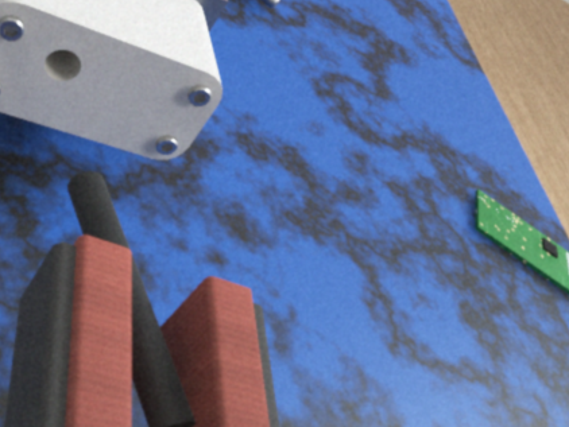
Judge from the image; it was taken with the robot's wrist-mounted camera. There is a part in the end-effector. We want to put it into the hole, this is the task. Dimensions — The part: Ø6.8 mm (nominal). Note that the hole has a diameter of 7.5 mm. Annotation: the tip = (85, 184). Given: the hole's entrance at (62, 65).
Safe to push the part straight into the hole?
No. Swing the part's back end 13° to the left and 4° nearer to the camera, pivoting on its tip. Shift the part 3.2 mm to the left and 2.4 mm nearer to the camera. Then push it straight in.

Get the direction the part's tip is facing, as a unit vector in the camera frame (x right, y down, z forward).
[-0.30, -0.81, 0.51]

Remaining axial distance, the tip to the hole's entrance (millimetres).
31.9 mm

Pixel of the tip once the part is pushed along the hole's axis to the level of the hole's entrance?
(79, 74)
